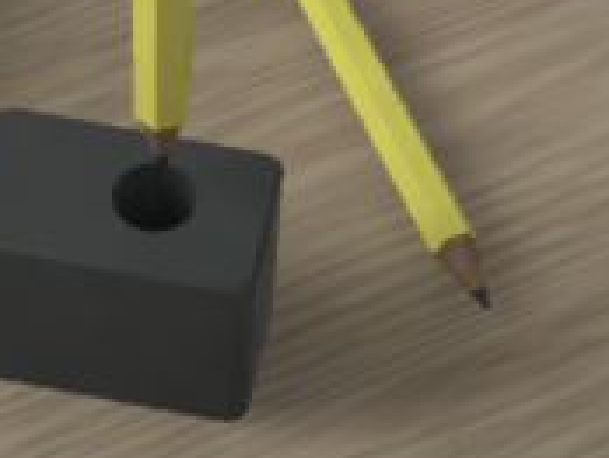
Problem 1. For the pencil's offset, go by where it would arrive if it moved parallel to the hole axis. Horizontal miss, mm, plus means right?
1.1 mm

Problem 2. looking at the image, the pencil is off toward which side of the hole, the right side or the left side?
the right side

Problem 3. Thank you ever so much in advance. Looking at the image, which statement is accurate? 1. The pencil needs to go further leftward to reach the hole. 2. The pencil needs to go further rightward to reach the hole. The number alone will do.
1

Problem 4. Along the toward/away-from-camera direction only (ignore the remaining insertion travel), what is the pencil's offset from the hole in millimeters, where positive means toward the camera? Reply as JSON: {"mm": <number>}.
{"mm": -3.1}

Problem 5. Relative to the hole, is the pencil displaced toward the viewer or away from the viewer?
Away from the viewer

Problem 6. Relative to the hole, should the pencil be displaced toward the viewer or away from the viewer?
Toward the viewer
